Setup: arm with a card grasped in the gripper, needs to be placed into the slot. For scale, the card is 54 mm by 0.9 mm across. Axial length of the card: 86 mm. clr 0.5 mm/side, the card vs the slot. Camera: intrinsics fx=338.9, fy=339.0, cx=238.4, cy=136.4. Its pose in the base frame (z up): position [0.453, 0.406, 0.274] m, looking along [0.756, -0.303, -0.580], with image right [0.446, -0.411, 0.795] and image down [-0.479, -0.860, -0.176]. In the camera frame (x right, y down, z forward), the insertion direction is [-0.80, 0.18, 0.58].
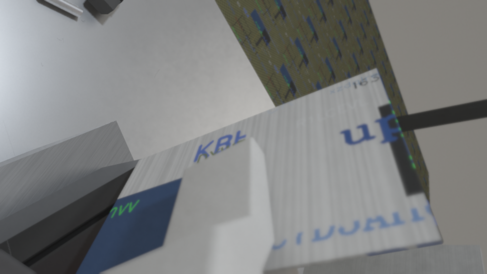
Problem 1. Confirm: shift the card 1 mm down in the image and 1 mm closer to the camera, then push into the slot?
Not yet. Swing the card's rear end 10° down in the image and 9° closer to the camera, pivoting on its tip. Twist it 22° clockwise, as seen from its rear end. Then make that move, and slide it straight in.
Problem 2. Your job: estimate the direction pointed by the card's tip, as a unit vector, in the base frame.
[-0.23, -0.04, -0.97]
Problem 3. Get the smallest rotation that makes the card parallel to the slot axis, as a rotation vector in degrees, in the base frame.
[2, -13, 0]
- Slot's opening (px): [88, 225]
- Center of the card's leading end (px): [107, 219]
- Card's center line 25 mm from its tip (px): [170, 200]
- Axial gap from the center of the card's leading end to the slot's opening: 10 mm
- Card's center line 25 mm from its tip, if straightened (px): [160, 216]
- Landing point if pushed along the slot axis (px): [90, 220]
